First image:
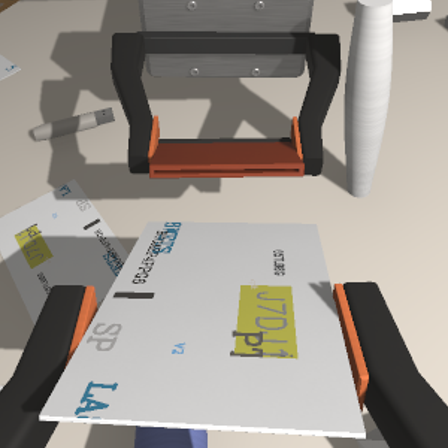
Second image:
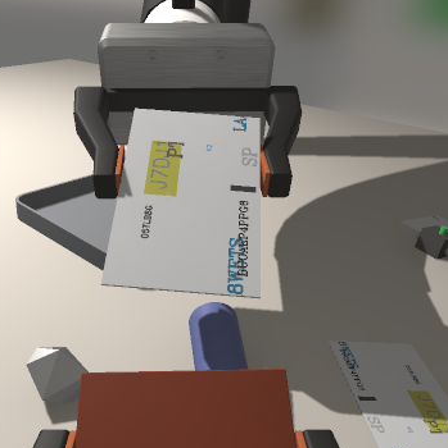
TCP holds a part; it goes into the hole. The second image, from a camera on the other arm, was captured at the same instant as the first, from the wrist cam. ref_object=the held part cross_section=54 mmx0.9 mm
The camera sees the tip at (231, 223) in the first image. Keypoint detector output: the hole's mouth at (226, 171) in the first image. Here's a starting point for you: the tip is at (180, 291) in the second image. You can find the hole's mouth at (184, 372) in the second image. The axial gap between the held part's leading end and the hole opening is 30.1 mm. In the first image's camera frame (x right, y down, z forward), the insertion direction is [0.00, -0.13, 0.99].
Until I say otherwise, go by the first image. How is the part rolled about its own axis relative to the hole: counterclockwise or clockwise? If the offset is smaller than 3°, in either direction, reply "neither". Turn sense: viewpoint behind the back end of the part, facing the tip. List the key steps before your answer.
Across its tip, its midline runs from (152, 222) to (311, 224)
Matched to the hole, that would run from (152, 221) to (311, 226)
So it's rolled about 1° counterclockwise
So: neither

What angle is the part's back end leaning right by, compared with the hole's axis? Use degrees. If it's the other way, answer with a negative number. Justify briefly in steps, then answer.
Tip at (231, 223)
50 mm back along its center line: (216, 308)
If it were straight, that would be at (239, 306)
The difference has a component of 22.3 px left
At about 4.36 px/mm, that's 22.3 / 4.36 = 5.1 mm
Its back end leans asin(5.1 / 50) = 6° that way, so its tip points right
So: -6

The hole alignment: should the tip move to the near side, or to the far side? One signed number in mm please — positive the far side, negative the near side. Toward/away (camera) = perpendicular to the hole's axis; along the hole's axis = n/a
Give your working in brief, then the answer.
The first image: tip at (231, 223), hole at (226, 171)
The second image: tip at (180, 291), hole at (184, 372)
Let g be the gap along the axis, d the offset away from the first image's camera, and s the offset to the right in the first image
s ≈ -0.3 mm
In the first image it looks 16.7 mm out along the axis: 0.28 g + 0.96 d = 16.7
In the second image it looks 26.6 mm out along the axis: 0.96 g - 0.27 d + 0.03 s = 26.6
Solving: g = 30.1 mm, d = 8.6 mm
So: -8.6

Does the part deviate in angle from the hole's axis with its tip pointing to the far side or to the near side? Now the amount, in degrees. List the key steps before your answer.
If it were straight, the part would be seen about 22° from end-on
It's seen about 23° from end-on
Its back end leans 23 - 22 = 1° to the far side, so its tip points to the near side
So: 1° to the near side
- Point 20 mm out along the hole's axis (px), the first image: (228, 188)
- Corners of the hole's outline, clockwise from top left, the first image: (155, 170), (297, 168), (297, 172), (156, 174)
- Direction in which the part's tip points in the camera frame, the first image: [0.10, -0.14, 0.98]
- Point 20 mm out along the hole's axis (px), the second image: (182, 309)
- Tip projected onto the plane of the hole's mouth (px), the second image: (182, 380)
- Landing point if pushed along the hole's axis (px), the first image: (228, 193)
